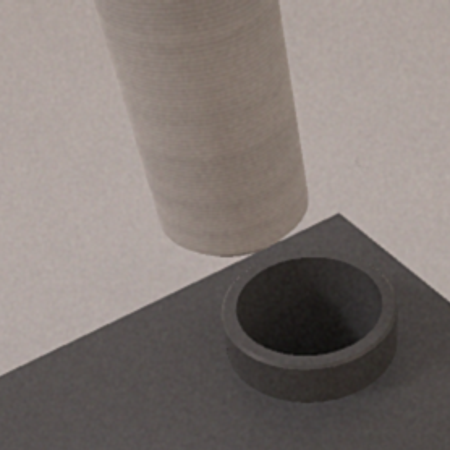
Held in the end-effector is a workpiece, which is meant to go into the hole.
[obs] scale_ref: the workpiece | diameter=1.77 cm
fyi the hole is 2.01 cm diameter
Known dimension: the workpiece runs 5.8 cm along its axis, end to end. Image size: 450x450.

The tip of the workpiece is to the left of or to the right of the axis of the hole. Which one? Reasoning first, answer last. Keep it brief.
Bottom at (237, 219), hole at (309, 304)
Gap along the axis ≈ 18.4 mm
Pushed straight in, it lands at (253, 331)
Its miss has a component of 58.5 px to the left
Scale that way ≈ 7.45 px/mm
Offset = 58.5 / 7.45 = 7.9 mm
Final answer: Left
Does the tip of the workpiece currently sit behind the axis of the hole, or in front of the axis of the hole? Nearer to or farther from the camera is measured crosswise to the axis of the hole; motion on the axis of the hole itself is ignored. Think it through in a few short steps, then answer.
Bottom at (237, 219), hole at (309, 304)
Gap along the axis ≈ 18.4 mm
Pushed straight in, it lands at (253, 331)
Its miss has a component of 21.3 px toward the viewer
Scale that way ≈ 5.06 px/mm
Offset = 21.3 / 5.06 = 4.2 mm
Final answer: In front
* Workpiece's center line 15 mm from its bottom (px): (211, 107)
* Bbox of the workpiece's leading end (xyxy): [180, 184, 293, 257]
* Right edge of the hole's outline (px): (381, 296)
